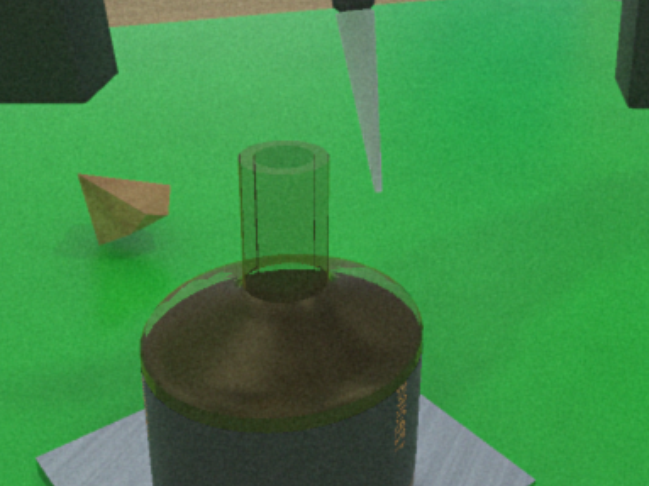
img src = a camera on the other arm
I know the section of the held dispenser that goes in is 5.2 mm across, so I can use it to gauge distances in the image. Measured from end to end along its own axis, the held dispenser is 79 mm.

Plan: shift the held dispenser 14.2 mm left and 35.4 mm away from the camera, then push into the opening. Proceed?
Not yet. Swing the held dispenser's top 8 degrees right and 19 degrees towards the camera, pivoting on its lower end. Then make that move, and push it straight in.

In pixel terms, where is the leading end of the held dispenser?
(378, 191)

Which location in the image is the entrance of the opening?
(284, 156)

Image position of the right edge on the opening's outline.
(314, 156)

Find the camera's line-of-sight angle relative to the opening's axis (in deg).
67 degrees

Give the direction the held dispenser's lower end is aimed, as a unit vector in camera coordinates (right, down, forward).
[0.12, 0.99, 0.08]

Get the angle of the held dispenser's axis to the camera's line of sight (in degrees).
84 degrees

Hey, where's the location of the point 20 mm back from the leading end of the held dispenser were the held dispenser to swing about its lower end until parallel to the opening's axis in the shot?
(383, 48)

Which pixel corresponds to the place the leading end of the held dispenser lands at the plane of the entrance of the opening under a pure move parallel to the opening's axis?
(376, 255)

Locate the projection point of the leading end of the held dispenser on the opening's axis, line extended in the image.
(283, 103)
